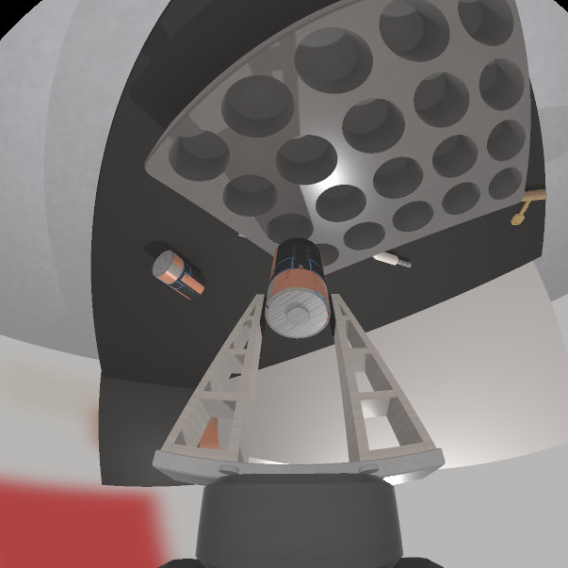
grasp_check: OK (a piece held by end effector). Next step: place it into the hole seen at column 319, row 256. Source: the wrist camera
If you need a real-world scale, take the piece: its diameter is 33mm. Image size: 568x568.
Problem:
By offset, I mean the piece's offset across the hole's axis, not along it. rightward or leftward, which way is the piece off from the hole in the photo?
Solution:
leftward

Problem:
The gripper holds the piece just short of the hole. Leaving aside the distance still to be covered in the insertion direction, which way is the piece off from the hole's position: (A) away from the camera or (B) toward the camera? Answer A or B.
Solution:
B

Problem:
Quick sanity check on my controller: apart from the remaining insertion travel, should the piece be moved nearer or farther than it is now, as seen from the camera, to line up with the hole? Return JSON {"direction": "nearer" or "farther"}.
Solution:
{"direction": "farther"}

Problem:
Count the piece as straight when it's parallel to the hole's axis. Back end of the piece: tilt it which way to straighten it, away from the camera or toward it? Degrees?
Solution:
Away from the camera, 28°
